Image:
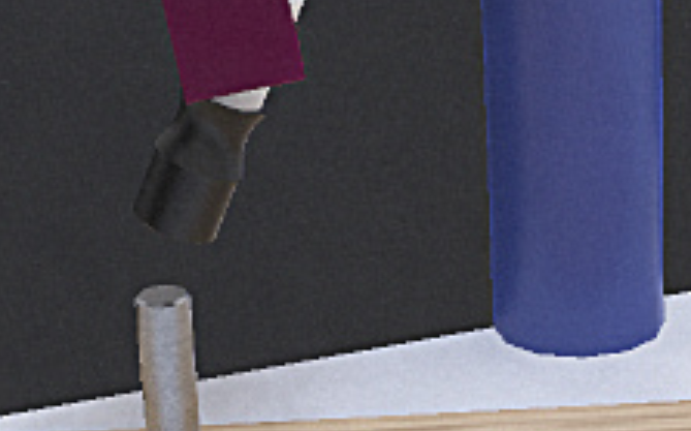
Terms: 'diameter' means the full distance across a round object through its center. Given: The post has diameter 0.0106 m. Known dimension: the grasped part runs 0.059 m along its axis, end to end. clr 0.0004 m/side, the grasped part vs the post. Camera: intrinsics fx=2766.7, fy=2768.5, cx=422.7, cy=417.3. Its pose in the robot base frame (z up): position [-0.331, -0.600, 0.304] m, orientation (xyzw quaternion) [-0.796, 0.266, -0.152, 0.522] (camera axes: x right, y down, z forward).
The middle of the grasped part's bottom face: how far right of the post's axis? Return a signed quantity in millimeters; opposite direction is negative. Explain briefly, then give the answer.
Bottom at (173, 223), post at (162, 294)
Gap along the axis ≈ 15.6 mm
Pushed straight on, it lands at (179, 300)
Its miss has a component of 16.9 px right
Scale that way ≈ 5.27 px/mm
Offset = 16.9 / 5.27 = 3.2 mm
Final answer: +3.2
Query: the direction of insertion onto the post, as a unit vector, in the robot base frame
[0.00, 0.00, -1.00]
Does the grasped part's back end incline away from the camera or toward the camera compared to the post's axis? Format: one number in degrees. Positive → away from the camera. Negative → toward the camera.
-3
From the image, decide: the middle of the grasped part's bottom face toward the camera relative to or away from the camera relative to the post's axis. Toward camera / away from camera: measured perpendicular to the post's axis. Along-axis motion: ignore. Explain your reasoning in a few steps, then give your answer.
Bottom at (173, 223), post at (162, 294)
Gap along the axis ≈ 15.6 mm
Pushed straight on, it lands at (179, 300)
Its miss has a component of 7.5 px toward the camera
Scale that way ≈ 1.92 px/mm
Offset = 7.5 / 1.92 = 3.9 mm
Final answer: toward
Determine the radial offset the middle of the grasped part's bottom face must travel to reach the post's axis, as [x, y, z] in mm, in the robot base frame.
[-0.9, 5.0, 0.0]
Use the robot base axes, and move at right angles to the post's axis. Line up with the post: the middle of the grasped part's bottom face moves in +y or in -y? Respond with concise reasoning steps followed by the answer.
Move right ≈ -3.2 mm, along [0.87, -0.49, 0.00]
Move away from the camera ≈ 3.9 mm, along [0.49, 0.87, 0.00]
y: -3.2 × -0.49 + 3.9 × 0.87 = 5.0 mm
Final answer: +y
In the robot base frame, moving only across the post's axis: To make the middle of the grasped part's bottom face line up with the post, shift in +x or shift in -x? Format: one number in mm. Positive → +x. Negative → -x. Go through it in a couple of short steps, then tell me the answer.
Move right ≈ -3.2 mm, along [0.87, -0.49, 0.00]
Move away from the camera ≈ 3.9 mm, along [0.49, 0.87, 0.00]
x: -3.2 × 0.87 + 3.9 × 0.49 = -0.9 mm
Final answer: -0.9
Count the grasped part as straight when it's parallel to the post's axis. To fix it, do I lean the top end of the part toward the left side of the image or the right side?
Left side
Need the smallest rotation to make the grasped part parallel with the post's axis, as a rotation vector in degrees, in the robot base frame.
[-14, -20, 0]
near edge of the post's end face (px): (162, 303)
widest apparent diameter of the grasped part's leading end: 87 px
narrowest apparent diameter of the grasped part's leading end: 31 px
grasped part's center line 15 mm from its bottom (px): (201, 152)
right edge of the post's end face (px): (186, 292)
